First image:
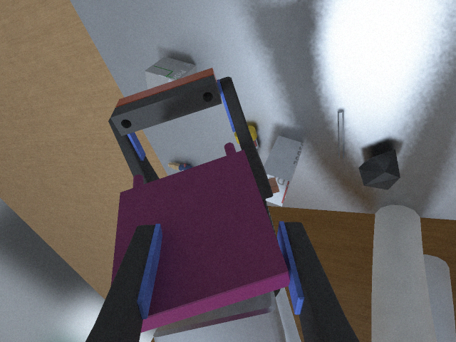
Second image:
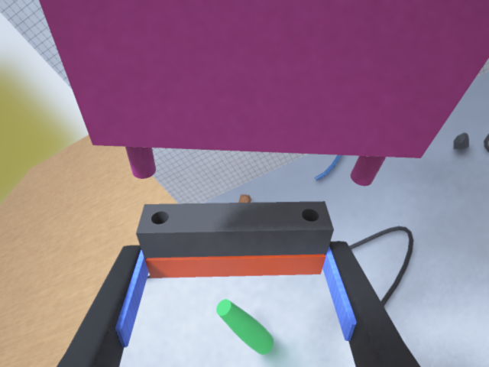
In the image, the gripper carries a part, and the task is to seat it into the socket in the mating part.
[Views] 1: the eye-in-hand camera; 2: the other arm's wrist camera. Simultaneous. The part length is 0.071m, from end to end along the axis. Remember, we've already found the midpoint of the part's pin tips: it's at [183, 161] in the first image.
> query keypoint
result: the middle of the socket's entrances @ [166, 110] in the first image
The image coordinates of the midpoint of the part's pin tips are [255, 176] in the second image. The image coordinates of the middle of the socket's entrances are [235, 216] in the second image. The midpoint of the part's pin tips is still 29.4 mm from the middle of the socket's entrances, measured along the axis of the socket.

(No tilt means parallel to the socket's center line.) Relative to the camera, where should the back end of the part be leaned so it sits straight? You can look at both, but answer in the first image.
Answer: Toward the camera
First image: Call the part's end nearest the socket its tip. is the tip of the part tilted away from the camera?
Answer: no
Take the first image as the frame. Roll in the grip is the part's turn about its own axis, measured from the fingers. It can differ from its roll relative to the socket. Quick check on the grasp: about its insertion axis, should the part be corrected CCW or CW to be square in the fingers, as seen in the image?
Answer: CW
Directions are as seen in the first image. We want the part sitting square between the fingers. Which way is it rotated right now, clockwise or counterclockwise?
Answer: Right now it's rotated counterclockwise, by 16°.
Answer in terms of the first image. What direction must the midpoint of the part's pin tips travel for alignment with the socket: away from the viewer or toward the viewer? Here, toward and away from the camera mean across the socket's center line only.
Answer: Toward
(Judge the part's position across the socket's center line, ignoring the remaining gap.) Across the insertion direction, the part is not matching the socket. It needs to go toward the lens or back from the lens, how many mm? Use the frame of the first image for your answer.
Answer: Toward the lens, 11.5 mm.
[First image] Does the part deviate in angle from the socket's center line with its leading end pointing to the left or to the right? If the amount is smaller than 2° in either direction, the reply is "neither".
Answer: Left
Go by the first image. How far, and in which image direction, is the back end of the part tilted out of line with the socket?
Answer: 7° to the right
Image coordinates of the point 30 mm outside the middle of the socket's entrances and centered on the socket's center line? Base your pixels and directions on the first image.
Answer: [161, 139]
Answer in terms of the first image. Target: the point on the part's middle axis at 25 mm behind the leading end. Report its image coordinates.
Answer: [188, 199]
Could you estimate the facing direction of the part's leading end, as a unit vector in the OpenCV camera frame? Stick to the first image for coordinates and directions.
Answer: [-0.19, -0.67, 0.72]
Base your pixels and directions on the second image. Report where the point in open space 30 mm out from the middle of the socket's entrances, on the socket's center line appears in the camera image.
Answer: [234, 135]
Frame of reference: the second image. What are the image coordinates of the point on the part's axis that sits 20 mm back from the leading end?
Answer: [266, 96]
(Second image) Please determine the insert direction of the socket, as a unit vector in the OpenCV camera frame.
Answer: [-0.01, 0.76, 0.65]
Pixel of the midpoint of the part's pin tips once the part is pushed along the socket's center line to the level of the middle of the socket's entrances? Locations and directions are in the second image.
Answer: [251, 256]
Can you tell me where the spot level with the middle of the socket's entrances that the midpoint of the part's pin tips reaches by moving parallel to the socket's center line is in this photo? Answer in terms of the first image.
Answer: [184, 131]
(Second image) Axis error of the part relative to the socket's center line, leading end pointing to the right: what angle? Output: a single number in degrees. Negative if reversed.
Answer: -4
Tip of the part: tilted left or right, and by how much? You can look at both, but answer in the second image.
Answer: Left by 4°
